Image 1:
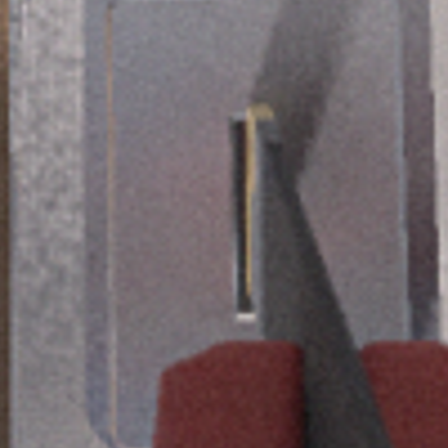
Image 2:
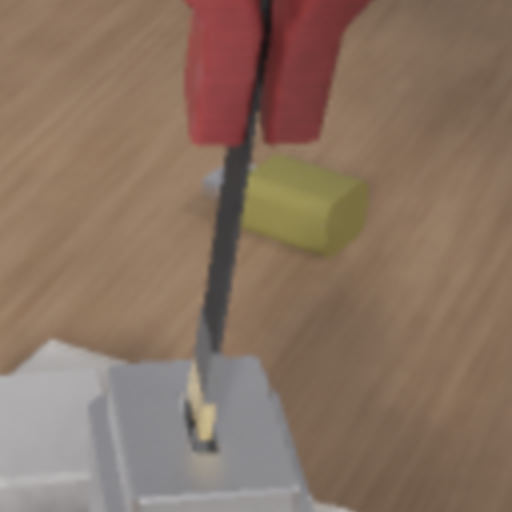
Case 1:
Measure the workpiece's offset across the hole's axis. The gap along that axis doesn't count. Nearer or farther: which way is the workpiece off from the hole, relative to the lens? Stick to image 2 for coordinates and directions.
Farther

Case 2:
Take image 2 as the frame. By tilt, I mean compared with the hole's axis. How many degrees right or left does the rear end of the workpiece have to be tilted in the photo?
6.1° left.

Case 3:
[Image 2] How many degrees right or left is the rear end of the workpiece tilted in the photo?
6.1° right.
